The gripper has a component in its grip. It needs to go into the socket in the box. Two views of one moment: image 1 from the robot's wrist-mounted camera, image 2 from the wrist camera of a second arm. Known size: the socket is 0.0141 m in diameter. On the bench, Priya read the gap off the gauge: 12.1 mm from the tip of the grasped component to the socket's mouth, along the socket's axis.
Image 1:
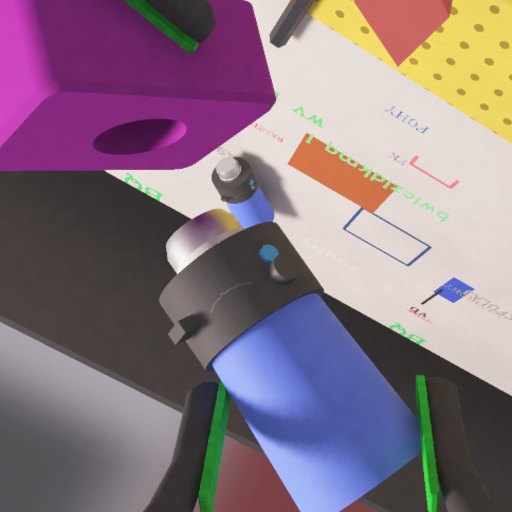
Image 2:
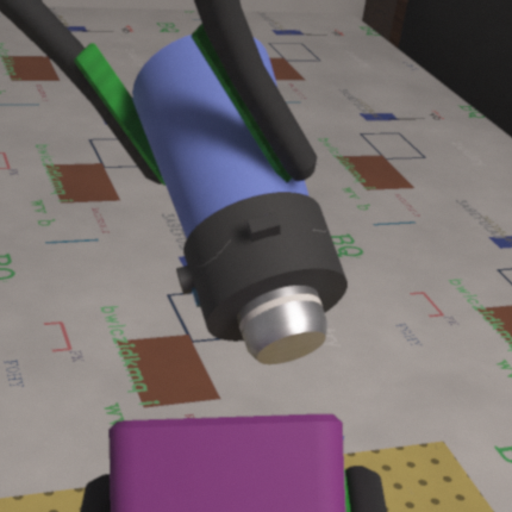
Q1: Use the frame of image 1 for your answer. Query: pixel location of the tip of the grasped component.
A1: (195, 229)
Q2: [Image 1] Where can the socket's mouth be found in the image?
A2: (140, 137)
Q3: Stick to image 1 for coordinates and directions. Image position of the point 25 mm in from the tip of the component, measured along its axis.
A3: (280, 351)
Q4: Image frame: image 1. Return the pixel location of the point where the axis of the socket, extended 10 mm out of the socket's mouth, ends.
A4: (155, 200)
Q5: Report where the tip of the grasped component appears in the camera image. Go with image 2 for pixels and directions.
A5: (291, 348)
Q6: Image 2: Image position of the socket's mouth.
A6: (231, 423)
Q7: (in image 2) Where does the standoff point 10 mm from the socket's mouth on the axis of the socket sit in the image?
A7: (228, 354)
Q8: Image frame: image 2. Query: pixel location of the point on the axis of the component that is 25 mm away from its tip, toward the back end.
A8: (245, 212)
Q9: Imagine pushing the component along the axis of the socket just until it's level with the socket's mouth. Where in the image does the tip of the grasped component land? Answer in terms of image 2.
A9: (294, 425)
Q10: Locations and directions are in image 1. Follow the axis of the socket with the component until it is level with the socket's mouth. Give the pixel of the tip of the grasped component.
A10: (178, 160)
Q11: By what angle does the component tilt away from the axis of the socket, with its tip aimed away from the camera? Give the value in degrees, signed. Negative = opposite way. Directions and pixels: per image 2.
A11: -14
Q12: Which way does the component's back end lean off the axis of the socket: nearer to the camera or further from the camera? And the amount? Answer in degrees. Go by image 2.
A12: 14° further
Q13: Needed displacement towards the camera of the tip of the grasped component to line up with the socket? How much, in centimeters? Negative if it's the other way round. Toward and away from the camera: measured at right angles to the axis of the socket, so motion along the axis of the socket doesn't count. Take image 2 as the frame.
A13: 1.20
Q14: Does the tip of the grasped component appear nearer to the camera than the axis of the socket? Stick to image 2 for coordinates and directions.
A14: No
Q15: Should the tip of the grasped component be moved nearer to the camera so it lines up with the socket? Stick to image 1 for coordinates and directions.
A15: Yes
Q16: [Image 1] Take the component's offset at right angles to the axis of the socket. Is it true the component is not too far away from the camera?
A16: No
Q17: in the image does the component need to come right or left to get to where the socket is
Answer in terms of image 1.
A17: left
